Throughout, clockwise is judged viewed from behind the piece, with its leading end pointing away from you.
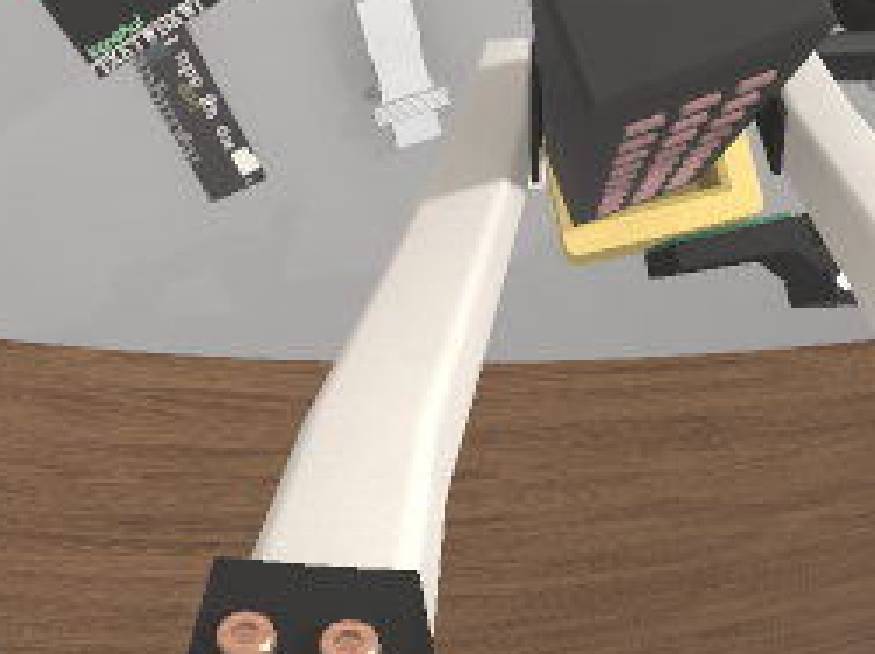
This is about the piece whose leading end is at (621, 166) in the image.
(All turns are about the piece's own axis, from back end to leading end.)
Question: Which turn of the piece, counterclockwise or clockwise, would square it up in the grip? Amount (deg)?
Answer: clockwise, 19°
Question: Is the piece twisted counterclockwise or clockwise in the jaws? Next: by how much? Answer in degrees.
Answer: counterclockwise, 19°
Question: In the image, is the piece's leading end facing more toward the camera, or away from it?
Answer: away
